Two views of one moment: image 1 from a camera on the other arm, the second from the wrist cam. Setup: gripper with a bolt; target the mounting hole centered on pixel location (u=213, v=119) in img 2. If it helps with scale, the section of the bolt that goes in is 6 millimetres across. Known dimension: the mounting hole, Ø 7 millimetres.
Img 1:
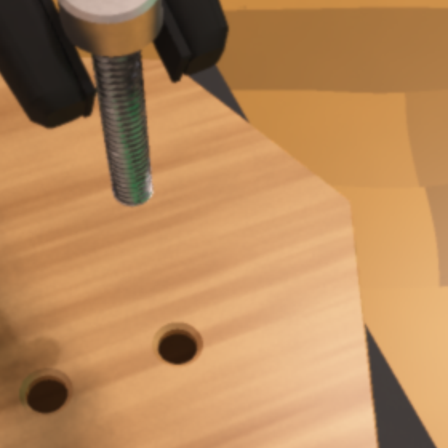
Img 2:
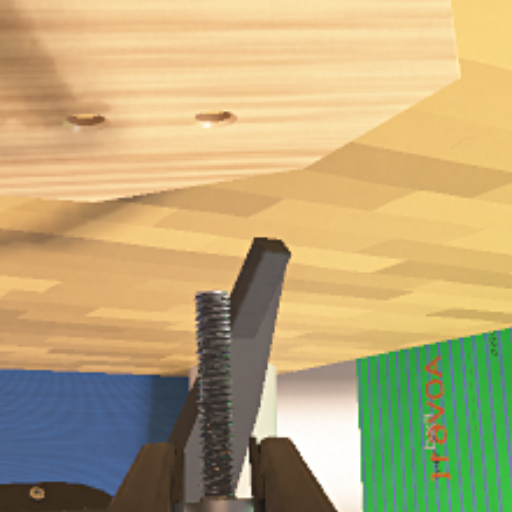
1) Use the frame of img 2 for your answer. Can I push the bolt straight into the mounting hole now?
No. Swing the bolt's rear end 2 degrees to the right, pivoting on its tip. Move the bolt 0.003 m to the right and 0.009 m further from the camera. Then slide it straight in.
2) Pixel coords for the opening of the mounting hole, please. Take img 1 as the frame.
(177, 344)
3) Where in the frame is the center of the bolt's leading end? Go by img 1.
(132, 191)
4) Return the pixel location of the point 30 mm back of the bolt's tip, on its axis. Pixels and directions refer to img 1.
(114, 37)
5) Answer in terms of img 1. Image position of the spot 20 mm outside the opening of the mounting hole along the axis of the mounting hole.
(178, 284)
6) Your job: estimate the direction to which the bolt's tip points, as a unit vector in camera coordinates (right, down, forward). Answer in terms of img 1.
[-0.05, 0.49, 0.87]
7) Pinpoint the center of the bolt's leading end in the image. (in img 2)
(211, 292)
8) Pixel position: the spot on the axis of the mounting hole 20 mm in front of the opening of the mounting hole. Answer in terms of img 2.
(221, 222)
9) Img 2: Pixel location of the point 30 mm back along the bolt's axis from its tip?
(217, 481)
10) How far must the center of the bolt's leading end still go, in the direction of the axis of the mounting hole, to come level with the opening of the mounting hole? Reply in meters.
0.034 m
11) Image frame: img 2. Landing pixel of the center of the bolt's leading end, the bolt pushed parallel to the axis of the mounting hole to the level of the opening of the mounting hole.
(198, 101)
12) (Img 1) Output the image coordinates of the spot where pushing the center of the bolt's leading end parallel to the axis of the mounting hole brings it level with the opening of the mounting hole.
(139, 309)
